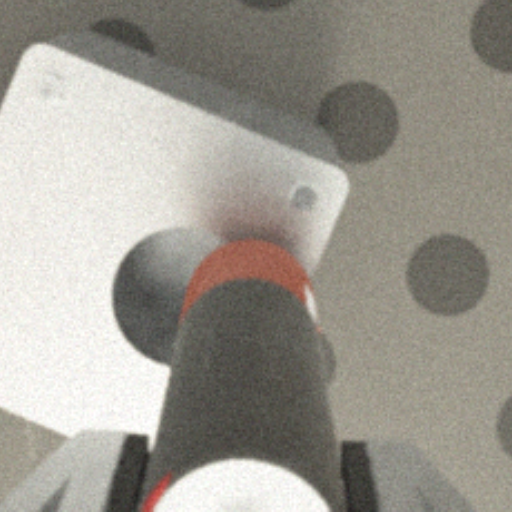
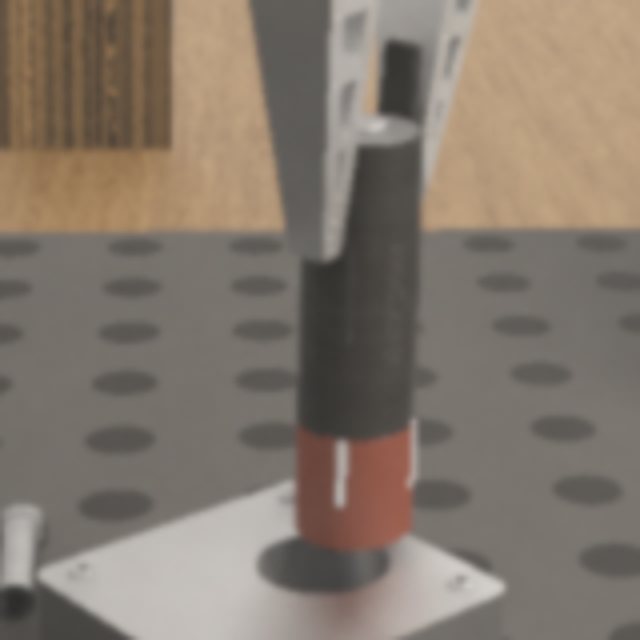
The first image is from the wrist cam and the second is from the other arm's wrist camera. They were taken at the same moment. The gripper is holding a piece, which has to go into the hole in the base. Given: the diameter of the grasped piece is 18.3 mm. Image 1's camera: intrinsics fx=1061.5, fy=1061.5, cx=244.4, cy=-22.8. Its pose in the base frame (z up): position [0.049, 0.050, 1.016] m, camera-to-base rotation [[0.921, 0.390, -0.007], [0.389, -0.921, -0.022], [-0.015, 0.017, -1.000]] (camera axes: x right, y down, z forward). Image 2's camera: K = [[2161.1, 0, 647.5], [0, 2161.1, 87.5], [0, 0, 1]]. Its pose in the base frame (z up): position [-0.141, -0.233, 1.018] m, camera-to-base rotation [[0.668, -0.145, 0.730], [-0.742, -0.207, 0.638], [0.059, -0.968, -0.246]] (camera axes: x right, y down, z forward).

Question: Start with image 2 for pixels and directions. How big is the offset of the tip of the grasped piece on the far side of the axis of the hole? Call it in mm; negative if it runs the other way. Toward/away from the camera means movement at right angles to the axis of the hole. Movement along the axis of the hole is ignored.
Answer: +8.8

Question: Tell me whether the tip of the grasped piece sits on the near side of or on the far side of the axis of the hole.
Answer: Far side

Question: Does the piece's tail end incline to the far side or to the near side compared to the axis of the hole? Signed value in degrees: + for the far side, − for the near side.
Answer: 0
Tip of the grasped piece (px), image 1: [249, 302]
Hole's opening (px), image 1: [181, 297]
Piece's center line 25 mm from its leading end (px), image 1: [247, 370]
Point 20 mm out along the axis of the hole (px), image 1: [169, 348]
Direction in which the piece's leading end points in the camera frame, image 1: [0.02, -0.02, 1.00]
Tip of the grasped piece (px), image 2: [352, 526]
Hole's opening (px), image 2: [323, 562]
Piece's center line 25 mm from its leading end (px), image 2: [357, 377]
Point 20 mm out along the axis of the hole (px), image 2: [326, 441]
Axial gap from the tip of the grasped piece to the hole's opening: 1.8 mm
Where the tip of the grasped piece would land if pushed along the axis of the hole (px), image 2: [352, 536]
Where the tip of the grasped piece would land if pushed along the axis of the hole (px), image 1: [250, 298]

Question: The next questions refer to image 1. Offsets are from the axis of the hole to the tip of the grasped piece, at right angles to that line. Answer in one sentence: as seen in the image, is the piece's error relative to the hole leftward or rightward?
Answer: Its error is rightward.

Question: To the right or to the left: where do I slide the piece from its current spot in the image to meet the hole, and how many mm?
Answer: To the left, 9.8 mm
